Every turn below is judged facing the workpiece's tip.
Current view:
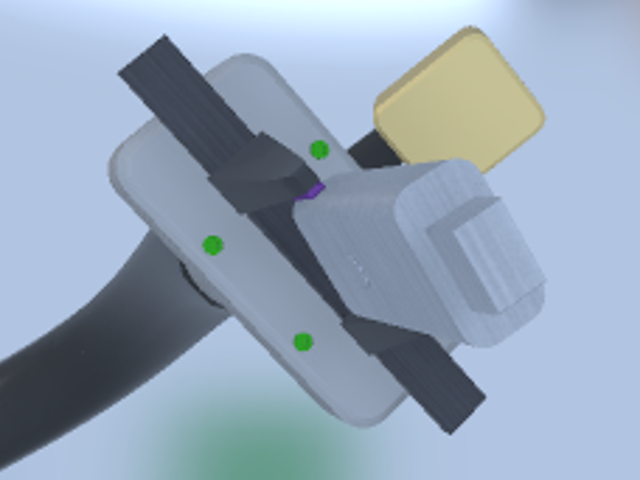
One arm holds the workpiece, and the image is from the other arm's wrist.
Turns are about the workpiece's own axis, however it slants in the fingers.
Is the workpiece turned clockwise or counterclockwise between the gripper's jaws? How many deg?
10.6 degrees clockwise
